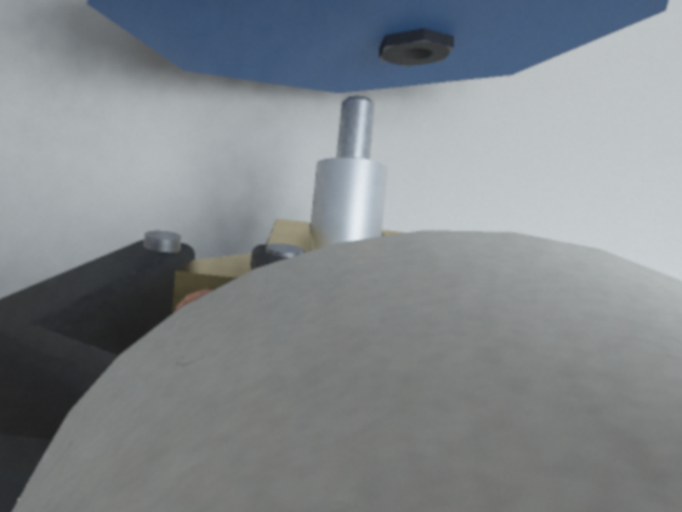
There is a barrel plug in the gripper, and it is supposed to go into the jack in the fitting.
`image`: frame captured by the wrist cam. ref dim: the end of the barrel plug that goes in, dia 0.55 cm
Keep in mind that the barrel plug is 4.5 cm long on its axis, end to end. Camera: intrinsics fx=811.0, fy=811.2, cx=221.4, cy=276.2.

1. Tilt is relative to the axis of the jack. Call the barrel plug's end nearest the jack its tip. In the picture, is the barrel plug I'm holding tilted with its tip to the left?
No
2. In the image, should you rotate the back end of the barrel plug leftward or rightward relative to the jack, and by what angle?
Rightward, 5°
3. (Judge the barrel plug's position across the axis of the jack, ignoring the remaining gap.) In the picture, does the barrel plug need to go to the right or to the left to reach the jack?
It needs to go to the right.
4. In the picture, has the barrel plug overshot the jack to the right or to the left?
It has overshot to the left.
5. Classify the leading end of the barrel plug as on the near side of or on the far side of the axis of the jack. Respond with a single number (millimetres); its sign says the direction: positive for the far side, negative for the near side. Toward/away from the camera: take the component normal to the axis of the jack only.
-1.8
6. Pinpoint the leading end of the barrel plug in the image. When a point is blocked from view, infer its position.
[358, 99]
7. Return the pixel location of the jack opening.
[415, 54]
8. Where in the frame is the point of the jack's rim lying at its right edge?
[433, 53]
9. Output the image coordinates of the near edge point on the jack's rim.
[415, 47]
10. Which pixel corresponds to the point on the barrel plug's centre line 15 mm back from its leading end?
[349, 190]
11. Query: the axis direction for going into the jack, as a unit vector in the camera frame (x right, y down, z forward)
[0.02, -1.00, 0.07]
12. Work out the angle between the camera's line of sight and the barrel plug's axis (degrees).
73
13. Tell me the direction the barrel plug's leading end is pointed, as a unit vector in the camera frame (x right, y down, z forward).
[0.11, -0.99, 0.07]
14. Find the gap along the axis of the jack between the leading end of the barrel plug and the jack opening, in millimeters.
7.7
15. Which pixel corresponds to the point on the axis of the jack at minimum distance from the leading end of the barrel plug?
[415, 100]
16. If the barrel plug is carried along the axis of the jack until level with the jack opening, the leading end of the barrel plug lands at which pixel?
[359, 52]
